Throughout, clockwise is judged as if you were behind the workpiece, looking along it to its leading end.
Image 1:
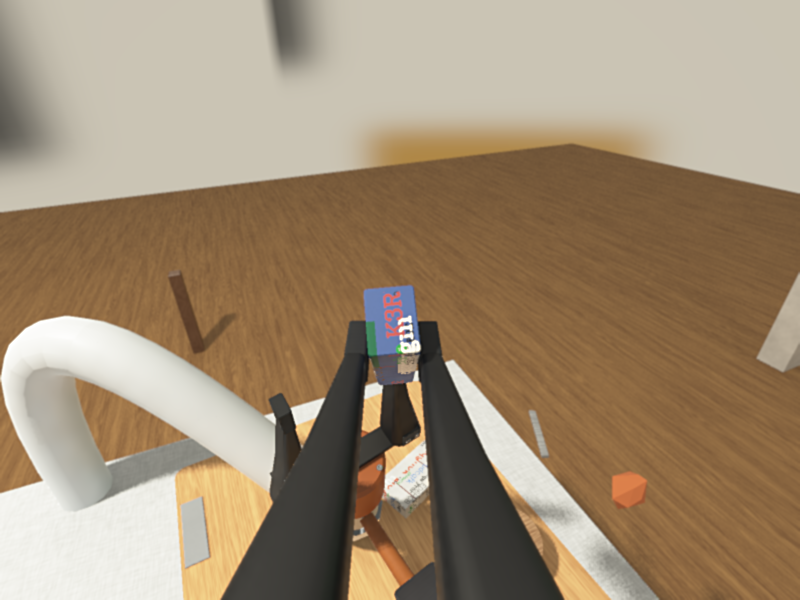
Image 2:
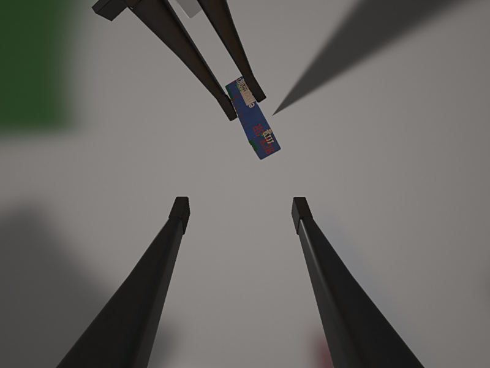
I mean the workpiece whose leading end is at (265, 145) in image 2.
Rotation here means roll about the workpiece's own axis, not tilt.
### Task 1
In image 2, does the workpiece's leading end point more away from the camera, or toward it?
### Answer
Toward
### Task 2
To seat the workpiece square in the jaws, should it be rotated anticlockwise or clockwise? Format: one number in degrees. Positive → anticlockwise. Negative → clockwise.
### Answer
-5.3
